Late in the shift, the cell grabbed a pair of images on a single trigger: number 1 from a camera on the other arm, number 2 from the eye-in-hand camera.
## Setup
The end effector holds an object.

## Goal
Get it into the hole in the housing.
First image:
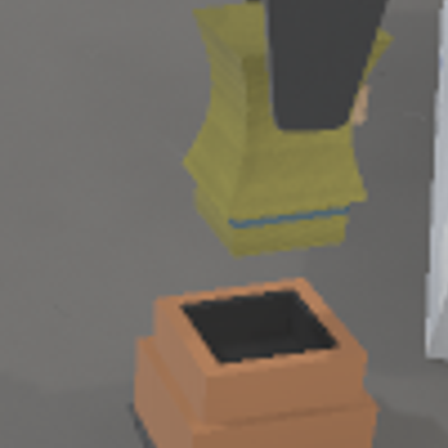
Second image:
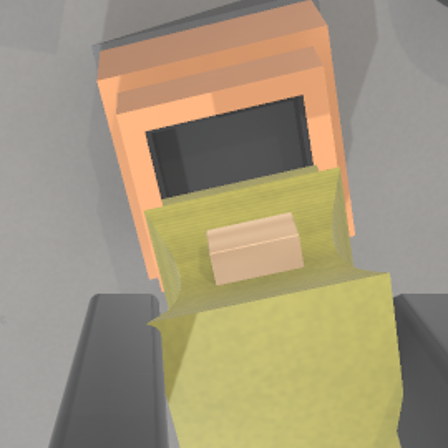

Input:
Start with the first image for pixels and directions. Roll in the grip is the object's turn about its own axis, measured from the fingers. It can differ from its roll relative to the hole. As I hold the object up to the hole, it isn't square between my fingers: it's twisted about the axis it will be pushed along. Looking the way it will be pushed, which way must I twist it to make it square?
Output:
Clockwise
